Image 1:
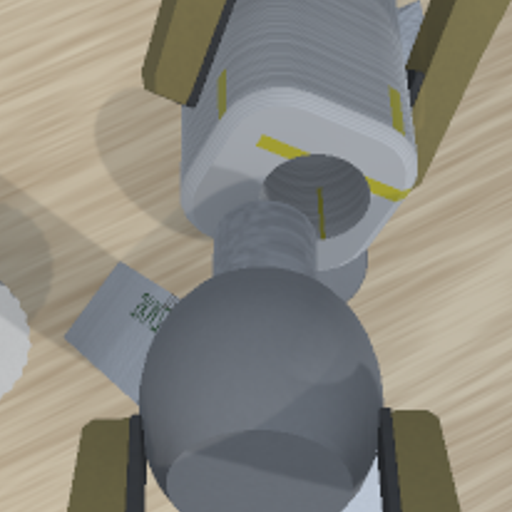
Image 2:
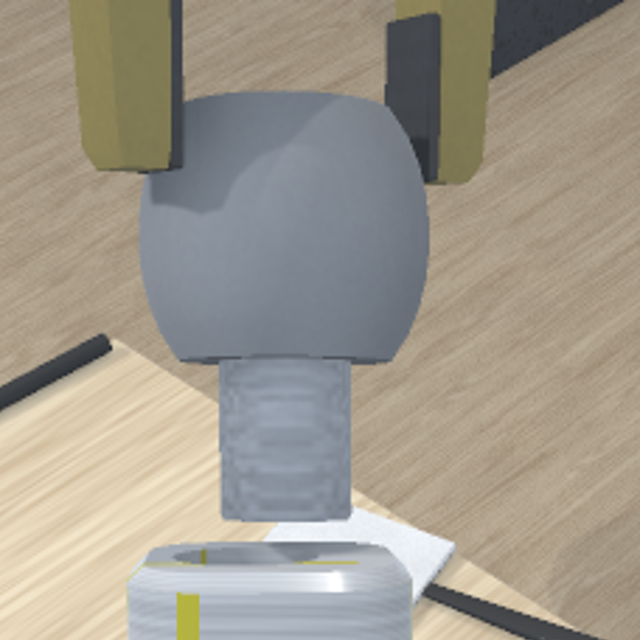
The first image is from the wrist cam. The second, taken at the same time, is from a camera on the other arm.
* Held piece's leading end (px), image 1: x=265, y=235
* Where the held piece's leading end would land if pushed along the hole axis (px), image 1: x=264, y=220
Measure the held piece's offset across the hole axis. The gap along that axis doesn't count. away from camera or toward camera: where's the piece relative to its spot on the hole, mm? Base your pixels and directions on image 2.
away from camera, 5 mm
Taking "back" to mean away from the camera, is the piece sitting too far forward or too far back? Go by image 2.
too far back
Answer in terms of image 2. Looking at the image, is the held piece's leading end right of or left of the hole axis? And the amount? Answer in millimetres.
4 mm right
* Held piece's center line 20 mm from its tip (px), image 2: x=284, y=290
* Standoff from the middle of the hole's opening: 3 mm
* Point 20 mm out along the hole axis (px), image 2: x=242, y=319
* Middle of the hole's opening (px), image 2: x=245, y=556
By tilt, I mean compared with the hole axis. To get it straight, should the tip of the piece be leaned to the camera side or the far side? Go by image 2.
Lean it 4° to the far side.
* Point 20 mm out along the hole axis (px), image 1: x=323, y=322
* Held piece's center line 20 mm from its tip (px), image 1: x=262, y=370
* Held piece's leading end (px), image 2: x=286, y=519
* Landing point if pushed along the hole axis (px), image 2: x=286, y=548
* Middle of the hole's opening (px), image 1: x=314, y=198
